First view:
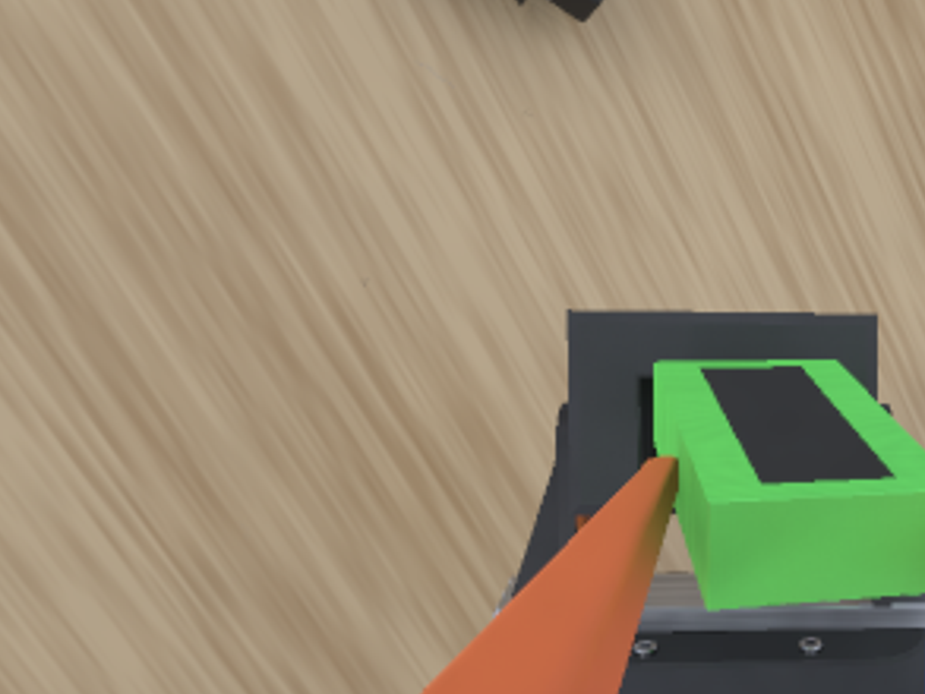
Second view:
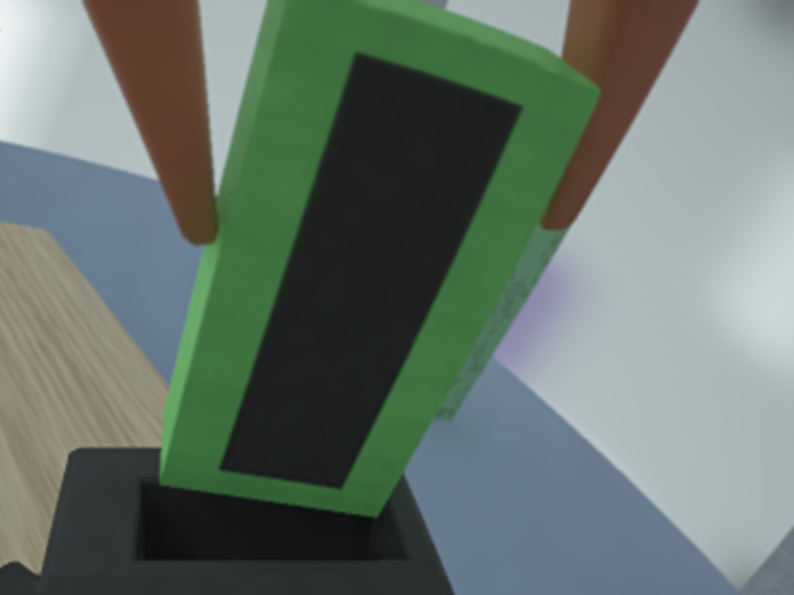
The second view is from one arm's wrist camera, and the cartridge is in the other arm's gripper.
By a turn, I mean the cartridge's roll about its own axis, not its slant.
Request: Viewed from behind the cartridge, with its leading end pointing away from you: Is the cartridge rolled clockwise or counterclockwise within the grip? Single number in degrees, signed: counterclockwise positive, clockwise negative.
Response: -3
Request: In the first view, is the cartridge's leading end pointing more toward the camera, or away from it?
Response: Away
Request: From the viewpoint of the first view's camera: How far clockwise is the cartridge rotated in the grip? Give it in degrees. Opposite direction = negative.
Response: +3
